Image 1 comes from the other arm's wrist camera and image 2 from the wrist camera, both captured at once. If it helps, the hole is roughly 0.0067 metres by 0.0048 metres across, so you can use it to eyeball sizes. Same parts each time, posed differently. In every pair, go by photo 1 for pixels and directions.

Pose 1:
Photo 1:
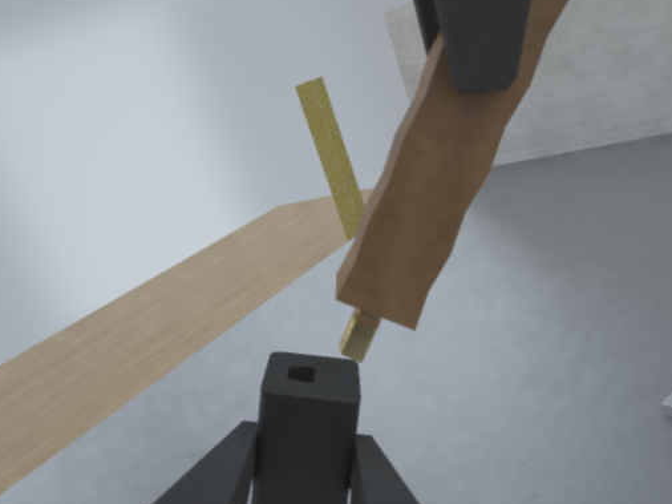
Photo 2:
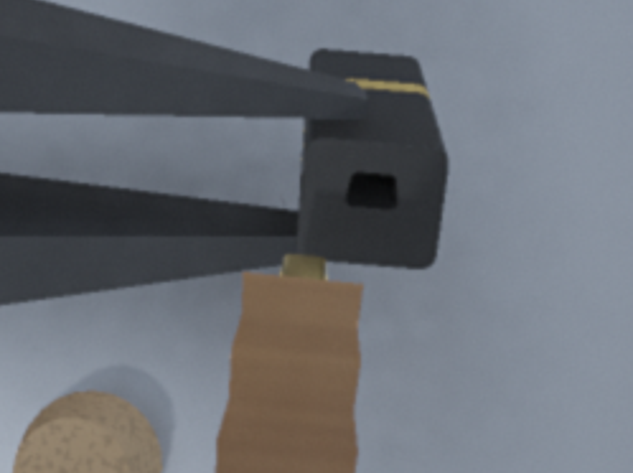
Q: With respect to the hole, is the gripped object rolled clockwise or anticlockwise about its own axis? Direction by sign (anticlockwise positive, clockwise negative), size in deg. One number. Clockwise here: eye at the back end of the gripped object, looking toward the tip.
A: 0
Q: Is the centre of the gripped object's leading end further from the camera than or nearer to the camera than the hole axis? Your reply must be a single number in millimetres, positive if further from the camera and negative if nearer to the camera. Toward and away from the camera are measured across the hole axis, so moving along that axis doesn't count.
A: -7.7
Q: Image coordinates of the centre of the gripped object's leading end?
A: [350, 352]
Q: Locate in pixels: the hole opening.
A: [301, 373]
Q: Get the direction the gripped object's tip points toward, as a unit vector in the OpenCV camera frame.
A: [-0.36, 0.90, 0.26]
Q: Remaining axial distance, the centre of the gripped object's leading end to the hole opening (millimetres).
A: 8.2 mm

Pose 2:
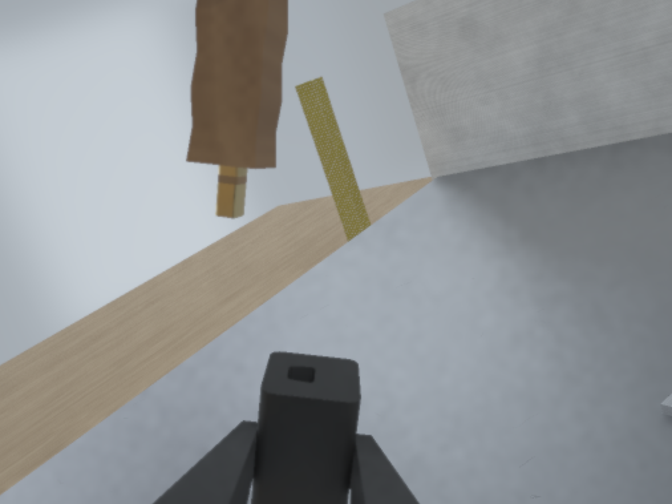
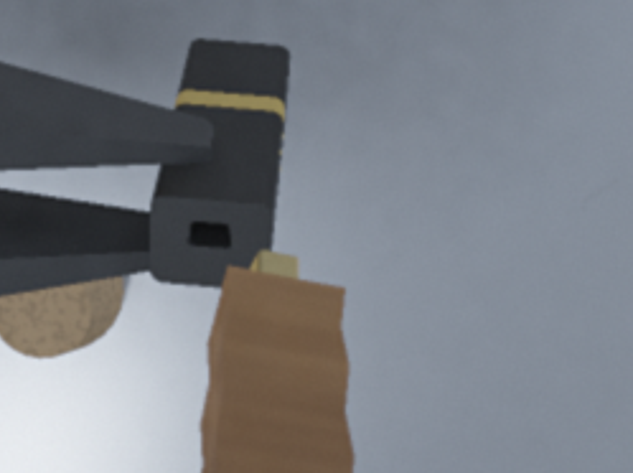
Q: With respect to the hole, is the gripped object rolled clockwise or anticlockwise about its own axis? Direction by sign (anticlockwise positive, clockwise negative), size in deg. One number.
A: -10
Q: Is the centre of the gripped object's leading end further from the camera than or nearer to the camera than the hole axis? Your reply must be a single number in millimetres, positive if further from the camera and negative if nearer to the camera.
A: 11.9
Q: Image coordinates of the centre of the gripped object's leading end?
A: [229, 216]
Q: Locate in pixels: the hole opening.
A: [301, 373]
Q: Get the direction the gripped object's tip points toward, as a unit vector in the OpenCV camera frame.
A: [-0.10, 0.98, 0.19]
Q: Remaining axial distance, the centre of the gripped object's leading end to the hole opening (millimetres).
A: 24.9 mm
